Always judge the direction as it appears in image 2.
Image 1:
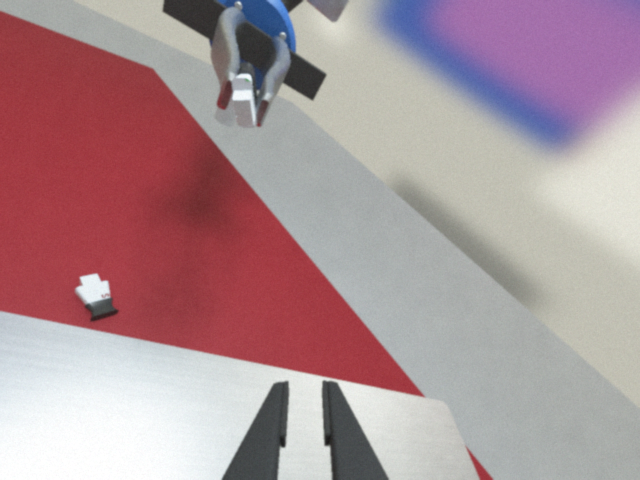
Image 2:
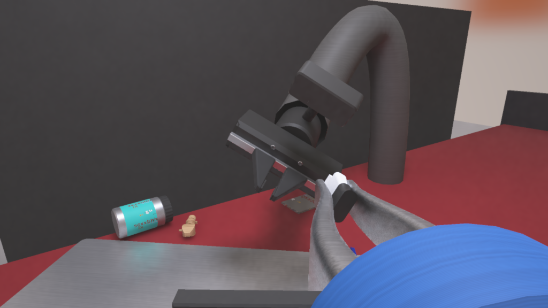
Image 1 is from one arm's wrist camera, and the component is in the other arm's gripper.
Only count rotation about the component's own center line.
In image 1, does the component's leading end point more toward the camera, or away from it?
Toward
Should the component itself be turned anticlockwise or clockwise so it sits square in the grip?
Anticlockwise
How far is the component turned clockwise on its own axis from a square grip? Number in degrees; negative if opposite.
29
